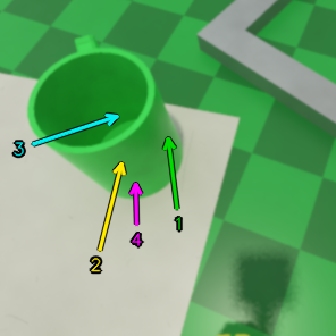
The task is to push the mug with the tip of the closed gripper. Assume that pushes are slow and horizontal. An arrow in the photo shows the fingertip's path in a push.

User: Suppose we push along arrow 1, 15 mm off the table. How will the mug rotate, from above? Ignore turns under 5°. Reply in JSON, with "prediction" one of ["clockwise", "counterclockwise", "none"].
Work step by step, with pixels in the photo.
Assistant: The push goes from (177, 208) to (168, 139).
In the photo, it goes mostly up.
The center of mass is at (120, 128). Projected to the push's height, it's at (130, 141).
The push's line passes right of the center of mass.
Pushing up, right of the center of mass, turns it counterclockwise.
Answer: {"prediction": "counterclockwise"}
